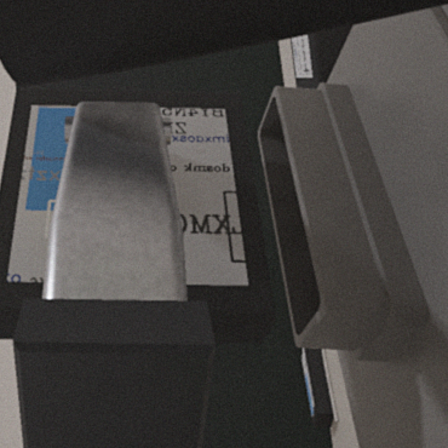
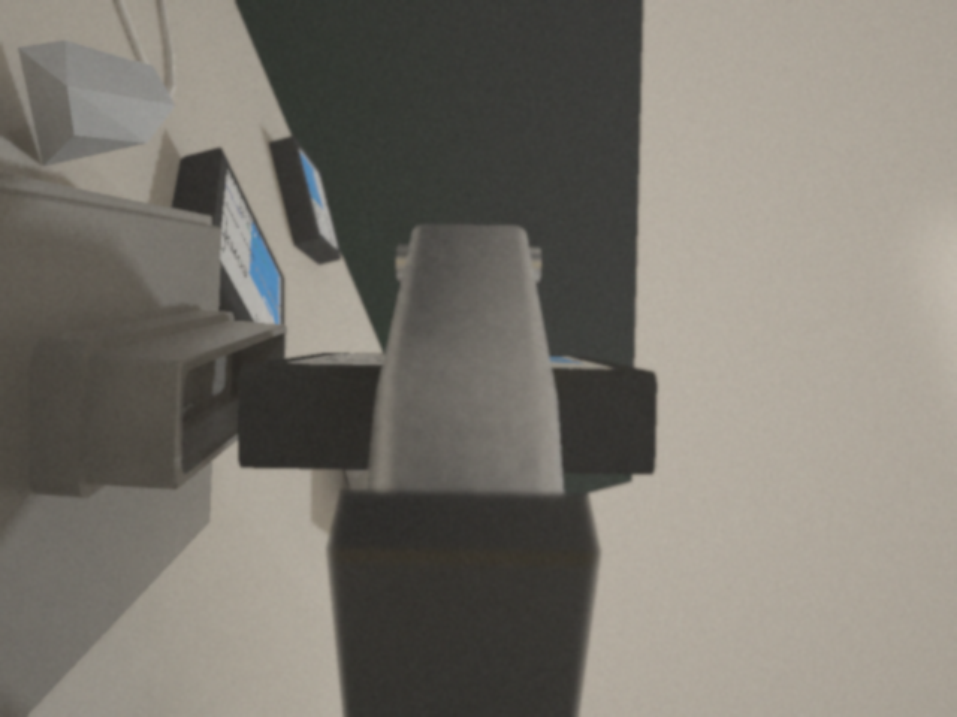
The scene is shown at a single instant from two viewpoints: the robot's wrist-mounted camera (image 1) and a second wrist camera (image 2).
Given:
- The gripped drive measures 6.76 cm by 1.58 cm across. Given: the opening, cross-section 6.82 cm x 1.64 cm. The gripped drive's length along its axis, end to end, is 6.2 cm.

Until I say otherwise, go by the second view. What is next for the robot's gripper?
Tilt the gripped drive's back end 3° down in the image and 2° away from the camera, pivoting on its leading end. Twist it 5° counterclockwise, as seen from its back end. Shift the gripped drive 1 mm up in the image and 2 mm away from the camera. Then slide it straight in.

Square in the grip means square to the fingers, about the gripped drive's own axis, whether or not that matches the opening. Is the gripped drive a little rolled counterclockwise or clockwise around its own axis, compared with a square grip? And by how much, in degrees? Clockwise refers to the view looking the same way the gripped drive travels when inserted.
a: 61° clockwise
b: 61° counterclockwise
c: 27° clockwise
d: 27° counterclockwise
c
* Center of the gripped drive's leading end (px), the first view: [249, 205]
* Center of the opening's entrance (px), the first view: [284, 202]
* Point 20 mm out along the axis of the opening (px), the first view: [207, 196]
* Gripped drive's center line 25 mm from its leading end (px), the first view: [150, 204]
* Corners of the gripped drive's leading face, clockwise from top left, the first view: [239, 88], [277, 320], [259, 346], [229, 126]
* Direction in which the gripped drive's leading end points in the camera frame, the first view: [1.00, 0.02, 0.01]
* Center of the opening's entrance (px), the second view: [245, 388]
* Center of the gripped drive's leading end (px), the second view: [292, 397]
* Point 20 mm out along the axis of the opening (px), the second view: [347, 395]
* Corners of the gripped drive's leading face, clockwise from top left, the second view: [238, 364], [326, 352], [325, 418], [237, 471]
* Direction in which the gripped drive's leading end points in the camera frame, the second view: [-1.00, -0.02, -0.01]
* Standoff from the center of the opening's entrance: 10 mm
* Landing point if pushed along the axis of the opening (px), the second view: [241, 394]
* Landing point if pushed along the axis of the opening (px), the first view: [286, 208]
